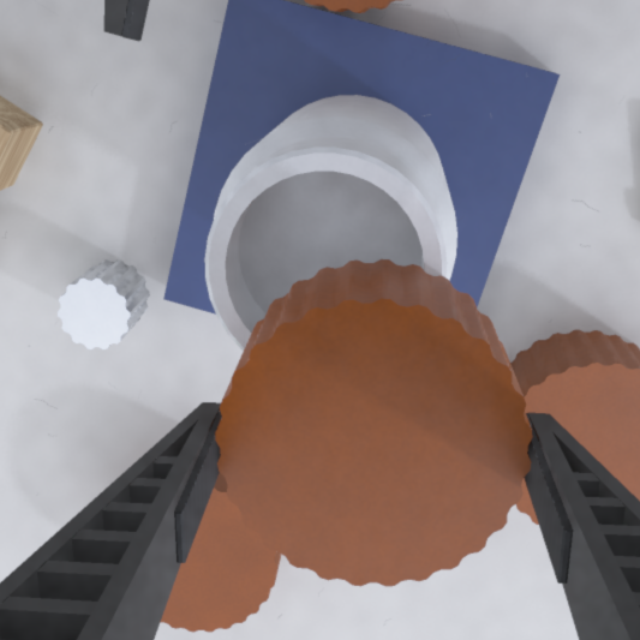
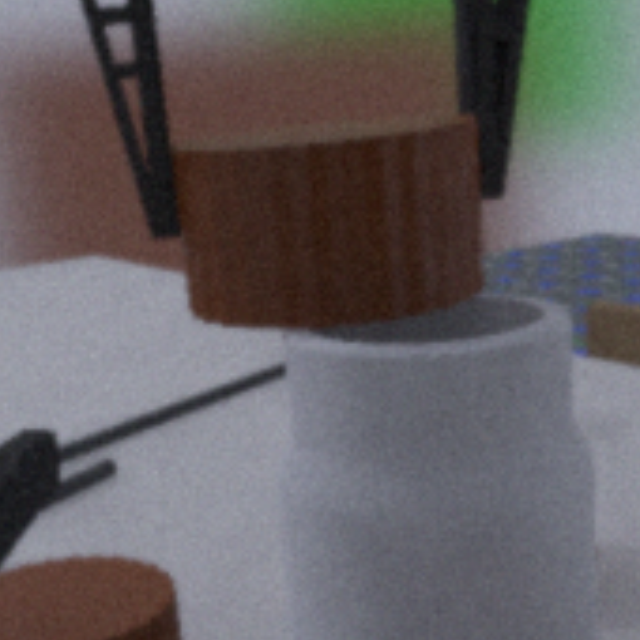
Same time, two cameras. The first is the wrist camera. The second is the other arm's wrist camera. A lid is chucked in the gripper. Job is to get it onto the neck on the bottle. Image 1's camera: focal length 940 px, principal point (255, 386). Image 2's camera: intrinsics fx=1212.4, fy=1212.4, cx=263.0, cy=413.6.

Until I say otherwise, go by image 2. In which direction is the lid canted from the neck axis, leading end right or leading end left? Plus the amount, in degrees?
0.8 deg right

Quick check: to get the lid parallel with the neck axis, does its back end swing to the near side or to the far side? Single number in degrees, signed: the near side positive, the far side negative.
-1.2

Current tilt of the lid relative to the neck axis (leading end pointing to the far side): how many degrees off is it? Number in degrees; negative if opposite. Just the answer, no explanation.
+1.2

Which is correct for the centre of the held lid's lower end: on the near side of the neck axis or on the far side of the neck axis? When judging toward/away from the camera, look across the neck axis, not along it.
Far side

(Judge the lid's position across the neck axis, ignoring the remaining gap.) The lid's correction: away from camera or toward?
Toward the camera.
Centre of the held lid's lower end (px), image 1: (372, 391)
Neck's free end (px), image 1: (323, 272)
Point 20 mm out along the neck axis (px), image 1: (313, 304)
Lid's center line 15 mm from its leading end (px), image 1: (371, 423)
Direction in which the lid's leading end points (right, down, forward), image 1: [0.13, -0.34, 0.93]
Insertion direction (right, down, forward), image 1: [0.14, -0.36, 0.92]
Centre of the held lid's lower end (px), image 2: (335, 295)
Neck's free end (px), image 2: (424, 318)
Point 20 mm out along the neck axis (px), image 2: (417, 178)
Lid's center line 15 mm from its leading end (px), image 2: (327, 201)
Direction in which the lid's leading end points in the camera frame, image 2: [0.10, 0.95, 0.28]
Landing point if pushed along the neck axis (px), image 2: (336, 301)
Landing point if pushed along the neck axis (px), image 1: (372, 389)
